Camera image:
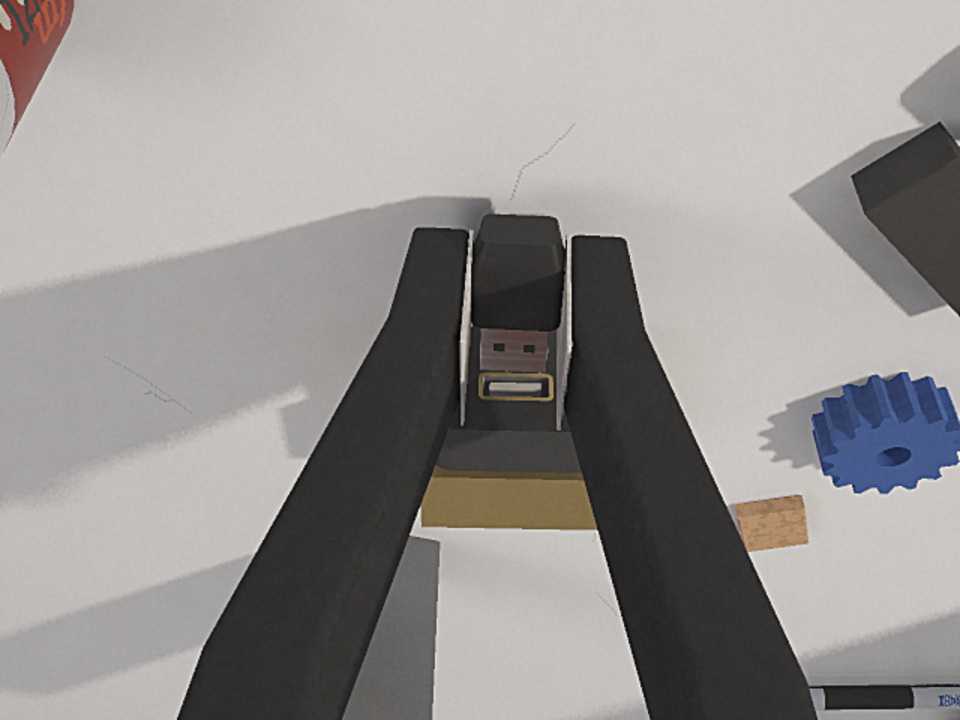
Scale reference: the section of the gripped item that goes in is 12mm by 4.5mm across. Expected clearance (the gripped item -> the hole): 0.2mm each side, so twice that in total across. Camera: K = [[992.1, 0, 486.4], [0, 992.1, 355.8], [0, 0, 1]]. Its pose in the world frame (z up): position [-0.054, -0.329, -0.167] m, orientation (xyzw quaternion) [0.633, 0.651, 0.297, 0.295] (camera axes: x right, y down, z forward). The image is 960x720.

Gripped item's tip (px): (513, 363)
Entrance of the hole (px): (516, 386)
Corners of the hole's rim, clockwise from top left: (483, 375), (548, 377), (549, 397), (482, 396)
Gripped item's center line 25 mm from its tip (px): (519, 250)
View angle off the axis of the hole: 39 degrees
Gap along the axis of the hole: 7.2 mm
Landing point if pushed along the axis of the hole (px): (511, 388)

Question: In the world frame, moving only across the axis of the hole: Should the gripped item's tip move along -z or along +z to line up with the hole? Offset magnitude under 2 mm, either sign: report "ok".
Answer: ok

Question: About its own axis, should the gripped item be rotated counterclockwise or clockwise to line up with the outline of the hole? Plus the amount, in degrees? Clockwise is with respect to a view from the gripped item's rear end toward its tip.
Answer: Counterclockwise, 2 degrees

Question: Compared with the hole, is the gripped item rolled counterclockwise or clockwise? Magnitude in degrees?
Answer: Clockwise, 2 degrees

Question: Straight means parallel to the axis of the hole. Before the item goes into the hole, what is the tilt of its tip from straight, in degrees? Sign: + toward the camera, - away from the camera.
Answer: +8°

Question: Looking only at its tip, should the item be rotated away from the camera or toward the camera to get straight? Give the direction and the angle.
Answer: Away from the camera, 8°

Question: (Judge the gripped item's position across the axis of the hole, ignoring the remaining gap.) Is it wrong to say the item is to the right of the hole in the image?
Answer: Yes

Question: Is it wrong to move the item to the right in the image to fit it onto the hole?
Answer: No

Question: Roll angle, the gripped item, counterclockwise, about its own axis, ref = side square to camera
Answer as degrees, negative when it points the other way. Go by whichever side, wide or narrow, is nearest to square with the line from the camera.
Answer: +1

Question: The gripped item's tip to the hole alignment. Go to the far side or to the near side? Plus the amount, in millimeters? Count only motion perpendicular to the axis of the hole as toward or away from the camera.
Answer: Far side, 0.5 mm

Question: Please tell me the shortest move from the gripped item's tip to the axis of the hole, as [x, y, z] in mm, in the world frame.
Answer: [0.0, 0.8, -0.5]

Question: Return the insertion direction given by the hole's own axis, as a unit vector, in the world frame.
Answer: [1.00, 0.00, 0.00]
